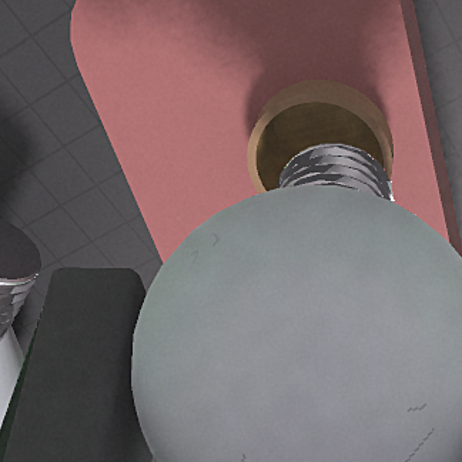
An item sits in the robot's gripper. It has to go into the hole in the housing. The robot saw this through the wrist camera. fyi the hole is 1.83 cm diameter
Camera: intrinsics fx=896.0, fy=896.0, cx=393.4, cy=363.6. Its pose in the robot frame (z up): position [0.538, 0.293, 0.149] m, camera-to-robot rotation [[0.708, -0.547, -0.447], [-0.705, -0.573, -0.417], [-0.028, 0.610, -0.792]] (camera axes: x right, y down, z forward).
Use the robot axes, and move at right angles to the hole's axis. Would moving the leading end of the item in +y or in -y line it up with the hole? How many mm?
+y, 4 mm

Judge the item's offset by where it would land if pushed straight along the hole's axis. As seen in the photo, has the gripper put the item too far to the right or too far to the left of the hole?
It has put it too far to the right.

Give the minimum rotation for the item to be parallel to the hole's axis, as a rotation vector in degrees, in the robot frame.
[-2, -1, 0]

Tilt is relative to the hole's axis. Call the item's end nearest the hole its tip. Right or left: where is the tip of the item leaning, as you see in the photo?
left

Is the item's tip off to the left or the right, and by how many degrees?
The left, 2°

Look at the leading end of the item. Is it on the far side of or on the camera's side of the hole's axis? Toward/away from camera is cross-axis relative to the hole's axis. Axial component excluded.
Far side

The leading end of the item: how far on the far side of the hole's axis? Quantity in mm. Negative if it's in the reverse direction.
+3

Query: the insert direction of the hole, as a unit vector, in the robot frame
[0.00, 0.00, -1.00]

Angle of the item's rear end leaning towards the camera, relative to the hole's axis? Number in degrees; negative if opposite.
-1

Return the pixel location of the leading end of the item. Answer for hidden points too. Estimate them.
(335, 194)

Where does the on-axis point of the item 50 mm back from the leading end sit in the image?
(311, 435)

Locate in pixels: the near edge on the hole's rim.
(330, 103)

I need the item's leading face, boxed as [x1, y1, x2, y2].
[281, 144, 388, 241]

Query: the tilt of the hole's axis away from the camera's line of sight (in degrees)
26°

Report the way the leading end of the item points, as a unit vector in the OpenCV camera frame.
[0.00, -0.62, 0.78]

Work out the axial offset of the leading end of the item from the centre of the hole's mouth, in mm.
3 mm

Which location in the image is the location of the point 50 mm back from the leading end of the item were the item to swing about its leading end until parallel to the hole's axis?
(294, 429)

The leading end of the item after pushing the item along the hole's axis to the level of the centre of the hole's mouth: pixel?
(336, 185)
